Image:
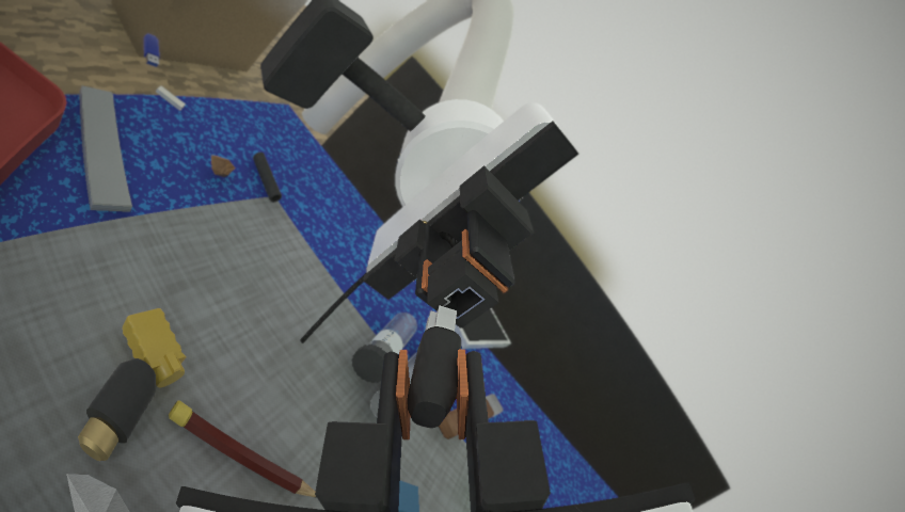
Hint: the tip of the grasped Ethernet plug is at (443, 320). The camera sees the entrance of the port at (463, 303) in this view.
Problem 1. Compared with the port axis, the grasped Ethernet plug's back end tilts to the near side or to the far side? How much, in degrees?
Near side, 7.4°
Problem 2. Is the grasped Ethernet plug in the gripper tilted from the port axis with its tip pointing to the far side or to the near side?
Far side
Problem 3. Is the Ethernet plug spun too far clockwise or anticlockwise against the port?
anticlockwise
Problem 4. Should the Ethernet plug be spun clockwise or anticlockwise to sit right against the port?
clockwise
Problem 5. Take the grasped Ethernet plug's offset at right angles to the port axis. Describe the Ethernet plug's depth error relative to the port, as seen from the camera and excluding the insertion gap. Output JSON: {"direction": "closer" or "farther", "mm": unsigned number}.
{"direction": "farther", "mm": 5.7}
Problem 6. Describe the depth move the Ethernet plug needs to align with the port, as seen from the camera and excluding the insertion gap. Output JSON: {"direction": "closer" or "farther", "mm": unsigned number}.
{"direction": "closer", "mm": 5.7}
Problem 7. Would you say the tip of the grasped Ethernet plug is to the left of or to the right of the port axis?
Left
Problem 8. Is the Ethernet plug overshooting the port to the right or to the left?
left
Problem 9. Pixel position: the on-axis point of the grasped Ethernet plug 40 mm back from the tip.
(430, 400)
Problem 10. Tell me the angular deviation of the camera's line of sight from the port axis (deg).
40.8°
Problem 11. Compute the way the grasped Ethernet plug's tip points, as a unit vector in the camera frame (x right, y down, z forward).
[0.07, -0.45, 0.89]
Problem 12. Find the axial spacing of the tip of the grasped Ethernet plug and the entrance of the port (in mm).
2.3 mm
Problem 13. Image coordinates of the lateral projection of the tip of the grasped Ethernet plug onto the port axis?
(463, 307)
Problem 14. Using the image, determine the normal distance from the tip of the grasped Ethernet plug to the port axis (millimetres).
9.4 mm
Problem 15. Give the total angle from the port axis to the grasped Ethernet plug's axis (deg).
9.4°
